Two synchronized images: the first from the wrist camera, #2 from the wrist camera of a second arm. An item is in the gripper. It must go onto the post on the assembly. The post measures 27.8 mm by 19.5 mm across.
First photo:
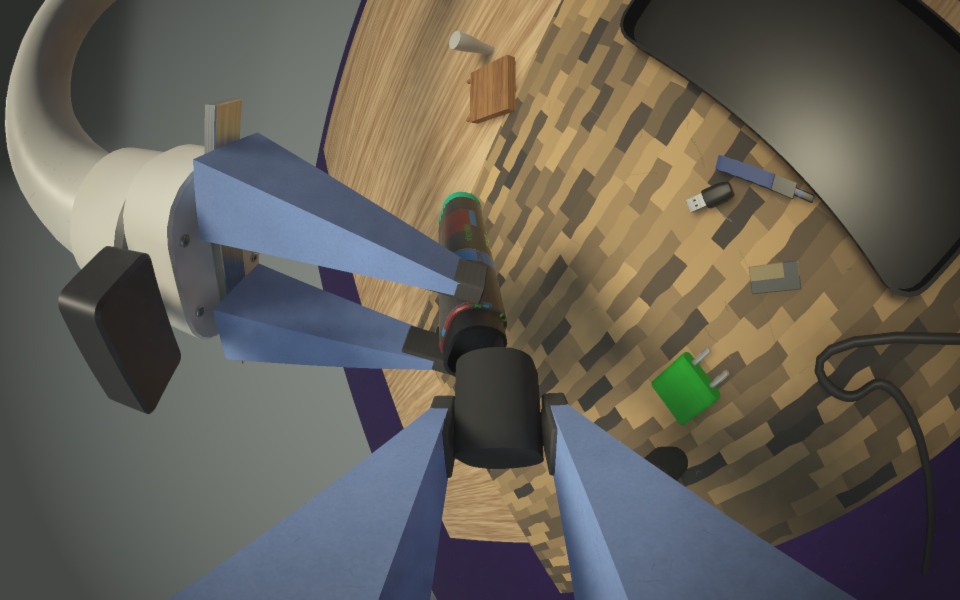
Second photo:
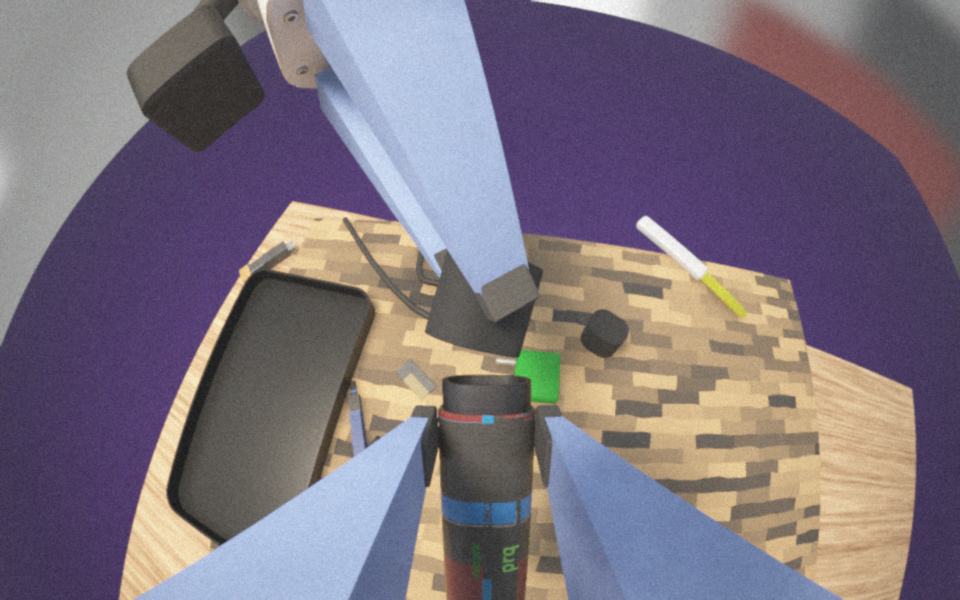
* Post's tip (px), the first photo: (474, 354)
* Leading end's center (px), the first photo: (498, 370)
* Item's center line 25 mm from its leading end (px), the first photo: (500, 444)
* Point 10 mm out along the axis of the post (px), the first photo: (477, 376)
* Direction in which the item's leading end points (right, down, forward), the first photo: [0.00, -0.82, 0.58]
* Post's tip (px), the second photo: (486, 379)
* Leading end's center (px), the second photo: (472, 344)
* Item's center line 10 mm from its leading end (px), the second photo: (480, 315)
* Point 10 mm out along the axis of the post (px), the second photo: (486, 347)
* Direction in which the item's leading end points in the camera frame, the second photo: [-0.27, 0.96, 0.00]
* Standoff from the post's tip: 10.4 mm
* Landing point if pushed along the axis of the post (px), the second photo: (472, 376)
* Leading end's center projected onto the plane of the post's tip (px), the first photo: (494, 347)
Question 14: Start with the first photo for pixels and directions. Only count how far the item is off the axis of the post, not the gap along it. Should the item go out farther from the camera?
Yes
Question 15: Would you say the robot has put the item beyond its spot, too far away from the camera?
No
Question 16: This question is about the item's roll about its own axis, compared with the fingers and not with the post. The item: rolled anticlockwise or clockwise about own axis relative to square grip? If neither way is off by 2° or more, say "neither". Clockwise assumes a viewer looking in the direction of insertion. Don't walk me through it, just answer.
Anticlockwise
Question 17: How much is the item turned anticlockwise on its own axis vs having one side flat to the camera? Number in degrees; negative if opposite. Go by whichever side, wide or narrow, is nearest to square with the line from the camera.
13
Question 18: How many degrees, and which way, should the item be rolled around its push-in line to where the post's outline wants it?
36° clockwise.
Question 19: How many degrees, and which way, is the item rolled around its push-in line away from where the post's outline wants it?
36° counterclockwise.
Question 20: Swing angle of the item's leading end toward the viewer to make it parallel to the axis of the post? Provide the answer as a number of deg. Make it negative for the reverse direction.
-14
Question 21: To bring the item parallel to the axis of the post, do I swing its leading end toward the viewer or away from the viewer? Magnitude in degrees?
Away, 14°
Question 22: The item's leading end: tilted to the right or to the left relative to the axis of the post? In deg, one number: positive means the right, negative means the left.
7
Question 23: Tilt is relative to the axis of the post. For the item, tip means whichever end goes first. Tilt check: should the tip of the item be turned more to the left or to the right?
left
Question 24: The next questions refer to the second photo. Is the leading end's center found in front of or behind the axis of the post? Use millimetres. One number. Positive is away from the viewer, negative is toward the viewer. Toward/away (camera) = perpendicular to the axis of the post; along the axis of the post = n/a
6.0
